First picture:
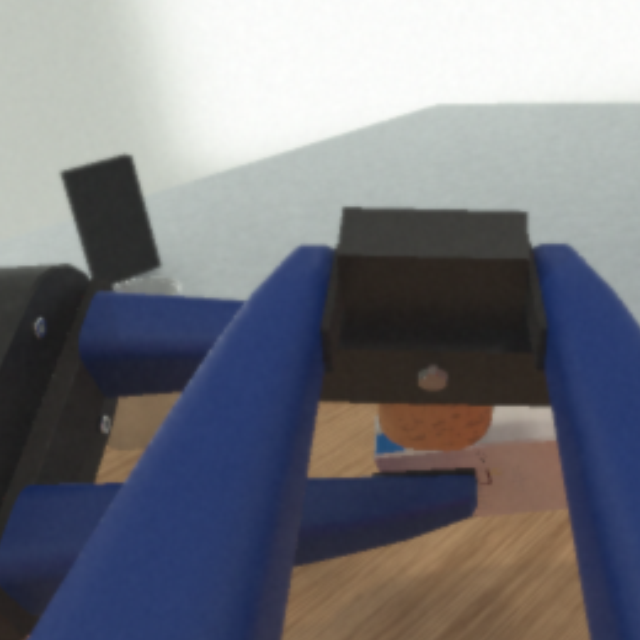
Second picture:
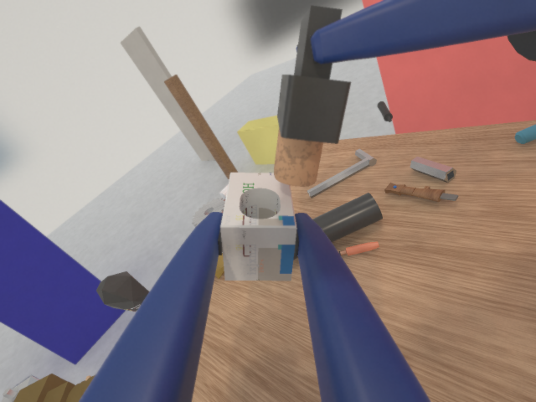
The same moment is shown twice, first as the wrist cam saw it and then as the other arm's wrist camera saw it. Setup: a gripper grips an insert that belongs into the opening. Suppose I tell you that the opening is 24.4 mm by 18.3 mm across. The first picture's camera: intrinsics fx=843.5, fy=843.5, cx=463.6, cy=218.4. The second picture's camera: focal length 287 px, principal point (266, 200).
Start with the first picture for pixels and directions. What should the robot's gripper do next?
Swing the insert's back end 9° to the left and 8° further from the camera, pivoting on its leading end. Turn it 2° anticlockwise, as seen from its back end. Shift the insert 4 mm to the right and 14 mm further from the camera. Then push it straight in.
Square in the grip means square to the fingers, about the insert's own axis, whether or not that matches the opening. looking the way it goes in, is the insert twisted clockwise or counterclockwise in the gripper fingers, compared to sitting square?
clockwise
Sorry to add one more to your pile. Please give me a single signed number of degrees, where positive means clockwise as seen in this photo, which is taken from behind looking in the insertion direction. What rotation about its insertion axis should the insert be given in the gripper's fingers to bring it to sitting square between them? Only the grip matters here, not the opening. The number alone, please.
-2
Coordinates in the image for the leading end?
(435, 412)
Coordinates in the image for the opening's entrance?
(448, 390)
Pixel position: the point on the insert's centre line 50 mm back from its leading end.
(434, 265)
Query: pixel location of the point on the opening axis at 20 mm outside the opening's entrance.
(432, 338)
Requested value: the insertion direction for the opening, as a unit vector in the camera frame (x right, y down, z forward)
[0.16, 0.70, 0.70]
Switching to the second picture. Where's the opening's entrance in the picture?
(259, 202)
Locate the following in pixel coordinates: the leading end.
(294, 176)
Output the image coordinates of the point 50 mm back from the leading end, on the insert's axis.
(314, 44)
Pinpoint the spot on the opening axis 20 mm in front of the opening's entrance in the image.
(260, 162)
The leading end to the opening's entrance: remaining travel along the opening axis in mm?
14 mm
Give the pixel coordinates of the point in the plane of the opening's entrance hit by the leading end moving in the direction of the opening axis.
(291, 203)
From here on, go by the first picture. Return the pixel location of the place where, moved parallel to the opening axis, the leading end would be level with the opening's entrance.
(446, 446)
